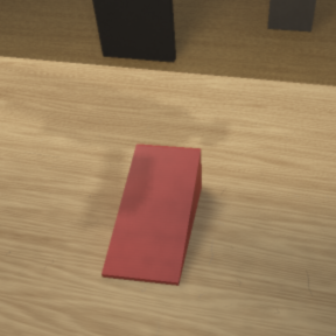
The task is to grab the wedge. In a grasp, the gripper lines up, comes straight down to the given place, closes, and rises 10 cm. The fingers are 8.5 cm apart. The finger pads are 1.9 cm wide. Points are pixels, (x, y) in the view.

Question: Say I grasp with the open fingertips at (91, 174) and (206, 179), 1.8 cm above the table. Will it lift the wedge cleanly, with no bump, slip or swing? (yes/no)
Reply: yes
